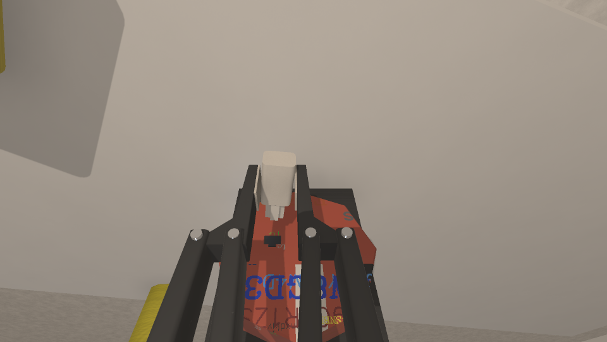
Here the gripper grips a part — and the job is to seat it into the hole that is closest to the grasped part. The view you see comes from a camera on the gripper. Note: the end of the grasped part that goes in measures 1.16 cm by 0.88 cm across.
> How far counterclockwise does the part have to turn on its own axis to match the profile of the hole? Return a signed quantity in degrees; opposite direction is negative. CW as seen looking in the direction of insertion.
-1

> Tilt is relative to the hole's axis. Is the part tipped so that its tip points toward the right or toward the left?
Its tip points toward the left.

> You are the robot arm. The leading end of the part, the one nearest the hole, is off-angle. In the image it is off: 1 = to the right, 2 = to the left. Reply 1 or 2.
2

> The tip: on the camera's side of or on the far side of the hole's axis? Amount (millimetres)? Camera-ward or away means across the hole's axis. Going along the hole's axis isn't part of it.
1.3 mm to the far side
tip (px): [274, 213]
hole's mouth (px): [272, 239]
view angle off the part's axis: 38°
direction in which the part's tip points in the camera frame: [-0.13, 0.74, 0.66]
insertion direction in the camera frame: [-0.02, 0.74, 0.67]
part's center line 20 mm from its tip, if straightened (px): [272, 192]
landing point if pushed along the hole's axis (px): [276, 237]
